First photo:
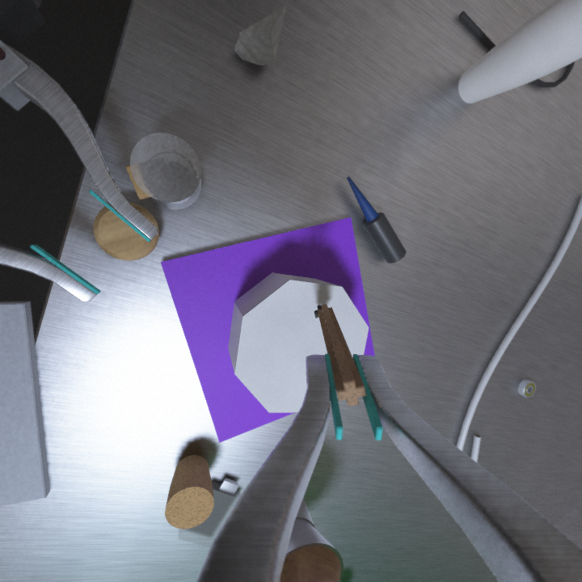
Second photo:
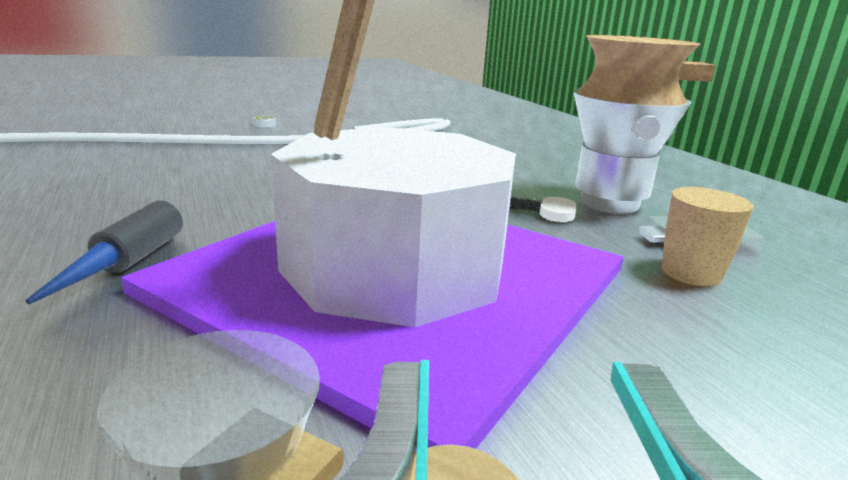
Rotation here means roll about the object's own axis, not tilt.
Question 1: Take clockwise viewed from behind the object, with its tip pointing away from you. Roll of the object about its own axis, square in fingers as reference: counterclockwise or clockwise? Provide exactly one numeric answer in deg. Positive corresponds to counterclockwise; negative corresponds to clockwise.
13
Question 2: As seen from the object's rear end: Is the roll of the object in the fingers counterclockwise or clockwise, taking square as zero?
counterclockwise
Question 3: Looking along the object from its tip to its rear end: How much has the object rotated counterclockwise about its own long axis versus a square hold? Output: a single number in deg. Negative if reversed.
-13
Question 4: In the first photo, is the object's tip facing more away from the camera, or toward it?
away
